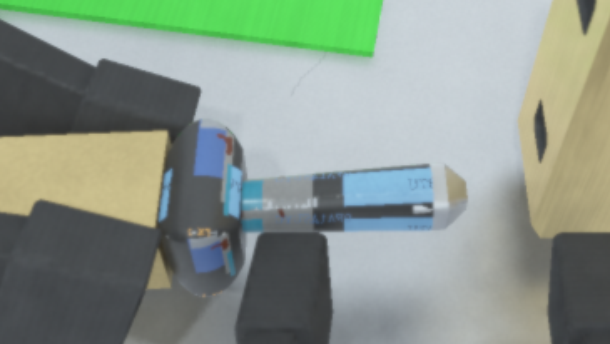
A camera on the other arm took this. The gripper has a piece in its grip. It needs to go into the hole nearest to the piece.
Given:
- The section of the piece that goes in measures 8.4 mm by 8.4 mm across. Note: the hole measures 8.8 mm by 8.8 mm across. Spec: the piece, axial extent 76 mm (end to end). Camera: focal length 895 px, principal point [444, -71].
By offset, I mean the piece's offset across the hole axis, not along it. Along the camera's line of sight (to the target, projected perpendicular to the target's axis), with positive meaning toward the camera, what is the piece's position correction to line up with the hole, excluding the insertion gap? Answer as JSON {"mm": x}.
{"mm": -5.3}
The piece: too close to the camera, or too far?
Too close
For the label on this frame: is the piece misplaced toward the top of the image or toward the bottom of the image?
Bottom
